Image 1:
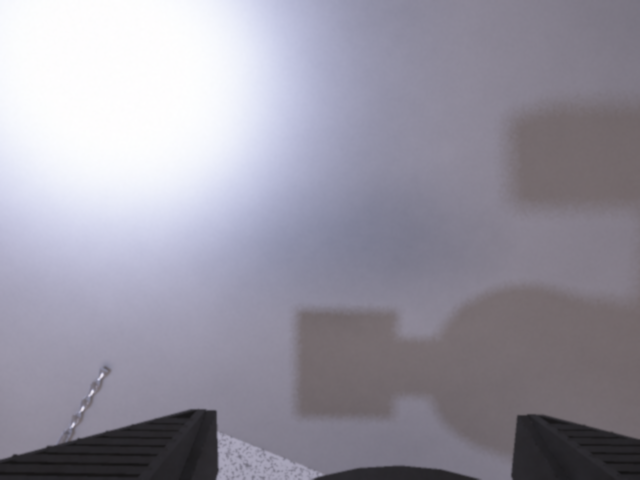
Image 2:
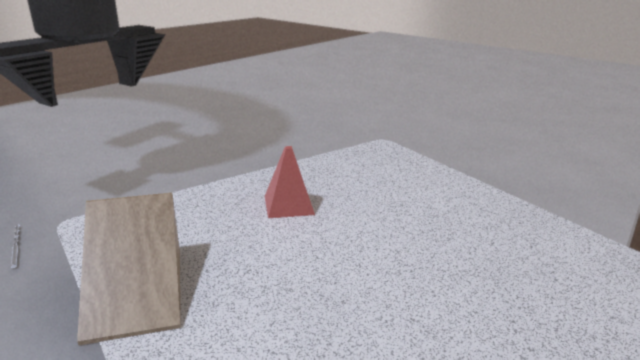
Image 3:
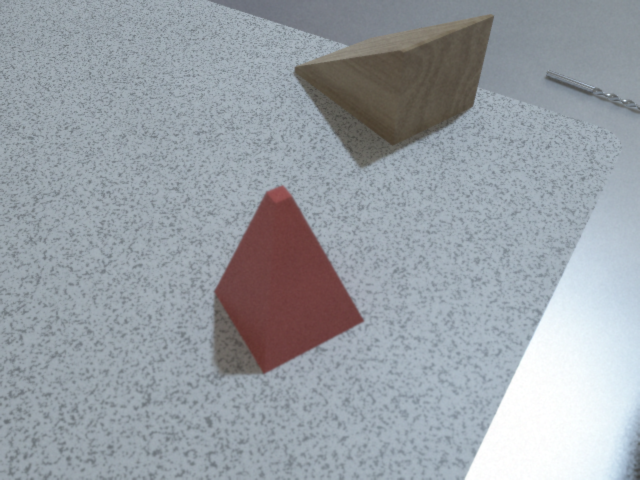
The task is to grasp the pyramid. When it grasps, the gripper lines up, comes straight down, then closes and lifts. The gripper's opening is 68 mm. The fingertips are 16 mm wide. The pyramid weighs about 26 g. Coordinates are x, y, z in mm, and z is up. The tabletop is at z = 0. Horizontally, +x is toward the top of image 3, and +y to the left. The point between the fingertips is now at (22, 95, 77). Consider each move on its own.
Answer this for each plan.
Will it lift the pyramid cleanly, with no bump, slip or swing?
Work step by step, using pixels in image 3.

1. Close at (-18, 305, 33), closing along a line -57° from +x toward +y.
Open fingertips: (21, 362) and (259, 251)
Their height above the table: 33 mm
Way in: a finger hits the pyramid at (275, 203).
Answer: No.

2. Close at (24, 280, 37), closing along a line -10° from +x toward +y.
Open fingertips: (219, 268) and (275, 124)
Their height above the table: 37 mm
Way in: clear.
The fingers overlap it by 10 mm from their tips.
They only catch its edge, so the first finger pushes it aside.
Answer: No.

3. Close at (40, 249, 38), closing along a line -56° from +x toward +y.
Open fingertips: (259, 190) and (424, 118)
Their height above the table: 38 mm
Way in: clear.
Between the pads: nothing. They close 3 mm to the side of it.
Answer: No.

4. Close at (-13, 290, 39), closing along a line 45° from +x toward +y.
Open fingertips: (133, 210) and (288, 349)
Their height above the table: 39 mm
Way in: clear.
Between the pads: nothing. They close 11 mm to the side of it.
Answer: No.
